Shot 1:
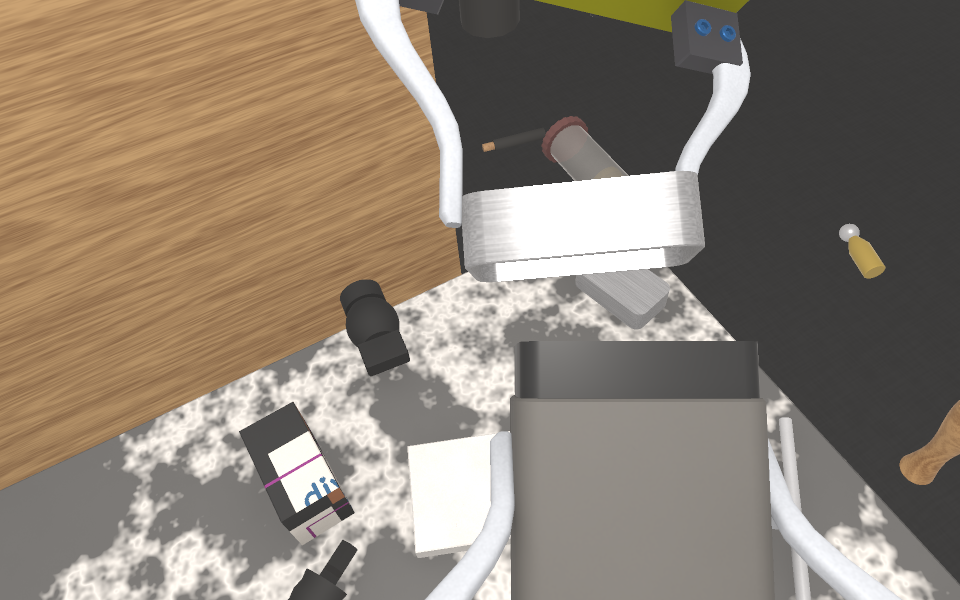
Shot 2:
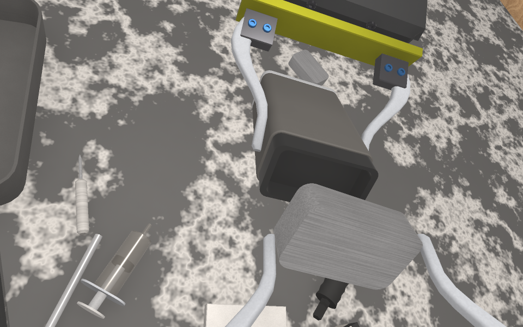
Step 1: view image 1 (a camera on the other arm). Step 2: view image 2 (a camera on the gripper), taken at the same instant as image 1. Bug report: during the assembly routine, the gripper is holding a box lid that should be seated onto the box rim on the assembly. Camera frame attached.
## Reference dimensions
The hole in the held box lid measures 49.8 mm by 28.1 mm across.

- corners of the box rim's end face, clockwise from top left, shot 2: [277, 143], [381, 171], [355, 217], [257, 194]
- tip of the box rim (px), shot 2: [318, 182]

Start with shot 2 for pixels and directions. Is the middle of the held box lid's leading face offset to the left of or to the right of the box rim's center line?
right

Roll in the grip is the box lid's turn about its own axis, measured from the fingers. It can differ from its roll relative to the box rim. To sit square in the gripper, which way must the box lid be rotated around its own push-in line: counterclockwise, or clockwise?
It must be rotated counterclockwise, by 26 degrees.

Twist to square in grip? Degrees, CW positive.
-26°
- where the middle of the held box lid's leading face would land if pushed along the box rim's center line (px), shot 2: [331, 198]
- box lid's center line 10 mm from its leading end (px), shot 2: [347, 242]
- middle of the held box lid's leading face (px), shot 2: [340, 225]

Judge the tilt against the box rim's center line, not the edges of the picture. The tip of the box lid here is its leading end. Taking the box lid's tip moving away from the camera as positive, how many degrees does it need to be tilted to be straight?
3°

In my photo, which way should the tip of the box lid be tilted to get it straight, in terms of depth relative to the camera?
Away from the camera
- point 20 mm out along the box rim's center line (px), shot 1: [625, 254]
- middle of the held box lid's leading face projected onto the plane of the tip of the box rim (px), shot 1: [583, 345]

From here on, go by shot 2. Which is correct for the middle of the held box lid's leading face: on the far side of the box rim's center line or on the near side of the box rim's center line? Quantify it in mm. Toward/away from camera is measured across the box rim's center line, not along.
10.6 mm to the far side

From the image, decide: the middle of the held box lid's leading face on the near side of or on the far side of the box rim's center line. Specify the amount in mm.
10.6 mm to the far side

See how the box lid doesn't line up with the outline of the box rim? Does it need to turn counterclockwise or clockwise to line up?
counterclockwise

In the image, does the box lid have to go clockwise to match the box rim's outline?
No.
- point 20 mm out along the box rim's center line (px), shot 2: [327, 211]
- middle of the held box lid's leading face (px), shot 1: [581, 265]
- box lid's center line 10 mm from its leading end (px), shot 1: [578, 223]
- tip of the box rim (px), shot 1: [627, 344]

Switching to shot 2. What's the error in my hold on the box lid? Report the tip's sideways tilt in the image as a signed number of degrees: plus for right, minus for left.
-3°

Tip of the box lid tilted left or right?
Left
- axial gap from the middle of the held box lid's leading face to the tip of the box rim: 18.5 mm
